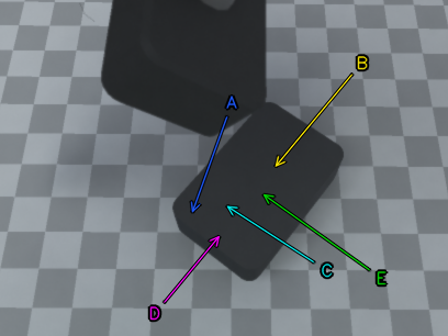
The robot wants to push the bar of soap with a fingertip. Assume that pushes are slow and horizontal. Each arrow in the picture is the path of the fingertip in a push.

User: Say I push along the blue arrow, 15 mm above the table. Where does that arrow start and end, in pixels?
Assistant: From (226, 116) to (192, 211)

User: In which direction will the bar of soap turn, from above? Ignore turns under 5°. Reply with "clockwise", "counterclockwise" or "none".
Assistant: counterclockwise
